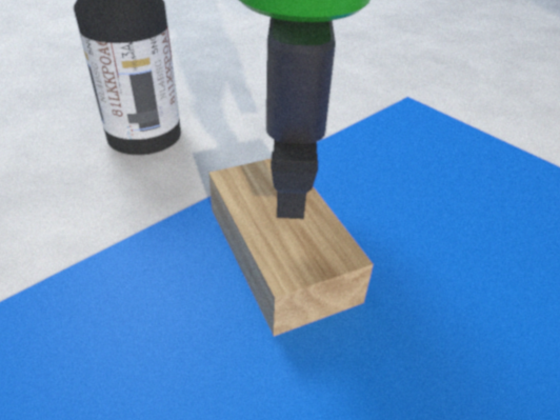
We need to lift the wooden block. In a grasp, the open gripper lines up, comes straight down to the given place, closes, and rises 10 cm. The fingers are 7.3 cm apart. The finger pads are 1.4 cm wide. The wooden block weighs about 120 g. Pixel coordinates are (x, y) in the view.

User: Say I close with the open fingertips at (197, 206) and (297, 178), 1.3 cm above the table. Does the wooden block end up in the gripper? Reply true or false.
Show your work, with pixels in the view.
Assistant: Way in: clear.
The fingers overlap it by 2.0 cm from their tips.
Width at the pads: 5.5 cm
Once gripped, the pads press on it head-on.
Weight: about 120 g
Center of mass: (281, 233), 5.0 cm horizontally from the middle of where it's gripped
The pads can hold that.
Answer: true
